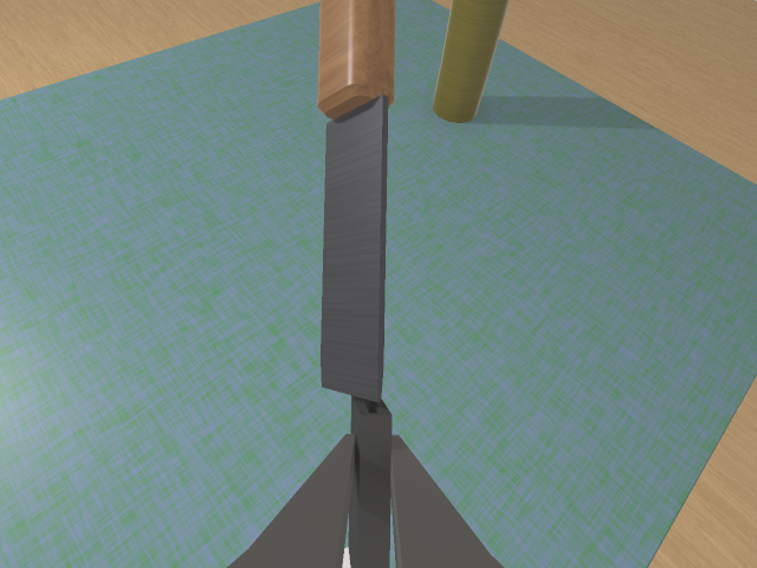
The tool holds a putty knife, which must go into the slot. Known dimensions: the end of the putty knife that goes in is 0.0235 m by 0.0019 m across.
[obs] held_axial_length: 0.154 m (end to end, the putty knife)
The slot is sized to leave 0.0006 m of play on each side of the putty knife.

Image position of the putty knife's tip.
[349, 394]

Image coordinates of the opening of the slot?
[369, 401]

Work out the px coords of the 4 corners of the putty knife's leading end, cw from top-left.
[321, 387], [324, 386], [381, 401], [378, 402]

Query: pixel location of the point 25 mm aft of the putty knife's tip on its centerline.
[351, 296]

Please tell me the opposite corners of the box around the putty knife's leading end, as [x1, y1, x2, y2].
[321, 386, 381, 402]

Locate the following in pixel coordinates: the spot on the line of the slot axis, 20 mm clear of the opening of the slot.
[370, 326]

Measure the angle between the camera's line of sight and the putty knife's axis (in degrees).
78

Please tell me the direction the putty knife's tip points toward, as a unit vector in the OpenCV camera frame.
[-0.02, 1.00, -0.05]

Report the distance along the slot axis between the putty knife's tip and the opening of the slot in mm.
2.8 mm

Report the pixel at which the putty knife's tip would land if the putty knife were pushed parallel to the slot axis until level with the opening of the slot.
[348, 404]

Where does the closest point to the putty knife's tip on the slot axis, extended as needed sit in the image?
[369, 390]

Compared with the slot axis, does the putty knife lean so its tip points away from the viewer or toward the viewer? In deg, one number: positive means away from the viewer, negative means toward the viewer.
0

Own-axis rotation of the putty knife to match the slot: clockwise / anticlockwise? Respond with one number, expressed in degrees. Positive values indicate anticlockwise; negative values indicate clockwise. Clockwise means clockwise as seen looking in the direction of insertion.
-35

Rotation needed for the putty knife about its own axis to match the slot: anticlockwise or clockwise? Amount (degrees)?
35° clockwise

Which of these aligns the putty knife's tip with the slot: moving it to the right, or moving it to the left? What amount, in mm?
5.4 mm right

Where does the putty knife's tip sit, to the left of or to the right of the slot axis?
left

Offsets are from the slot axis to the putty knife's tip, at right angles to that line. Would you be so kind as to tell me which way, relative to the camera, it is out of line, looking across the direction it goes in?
Toward the camera

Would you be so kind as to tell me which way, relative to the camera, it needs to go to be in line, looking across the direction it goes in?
Away from the camera
